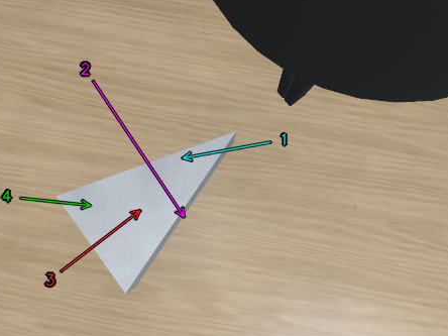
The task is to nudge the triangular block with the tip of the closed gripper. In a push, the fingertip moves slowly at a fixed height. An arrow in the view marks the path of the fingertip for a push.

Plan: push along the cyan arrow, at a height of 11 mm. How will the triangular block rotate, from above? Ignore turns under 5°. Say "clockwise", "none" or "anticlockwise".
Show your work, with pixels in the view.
The push goes from [270, 142] to [183, 158].
In the view, it goes mostly left.
The center of mass is at [144, 206].
The push's line passes above the center of mass.
Pushing left, above the center of mass, turns it counterclockwise.
Answer: anticlockwise
